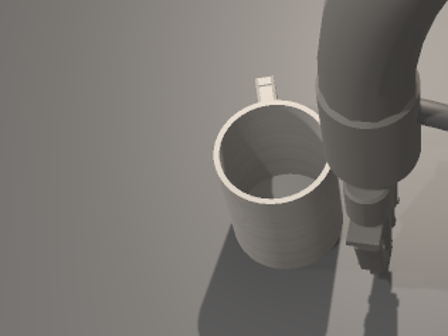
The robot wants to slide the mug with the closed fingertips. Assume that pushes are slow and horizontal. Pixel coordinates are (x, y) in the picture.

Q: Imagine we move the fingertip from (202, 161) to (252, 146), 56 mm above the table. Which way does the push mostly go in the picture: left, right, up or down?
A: right

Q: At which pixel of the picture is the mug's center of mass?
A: (281, 183)

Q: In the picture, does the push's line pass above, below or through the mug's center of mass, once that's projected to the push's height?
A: Above it

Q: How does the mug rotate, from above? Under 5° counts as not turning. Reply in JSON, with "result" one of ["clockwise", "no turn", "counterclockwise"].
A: {"result": "clockwise"}
